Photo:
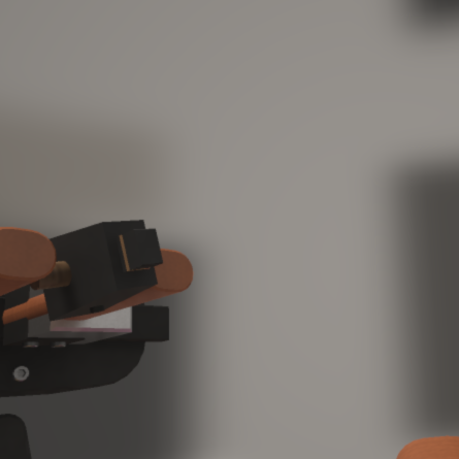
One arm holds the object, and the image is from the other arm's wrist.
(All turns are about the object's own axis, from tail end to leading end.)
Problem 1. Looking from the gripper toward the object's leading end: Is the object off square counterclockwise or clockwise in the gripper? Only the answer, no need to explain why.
clockwise

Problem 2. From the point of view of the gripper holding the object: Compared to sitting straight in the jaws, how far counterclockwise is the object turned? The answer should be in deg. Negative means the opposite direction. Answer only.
-13
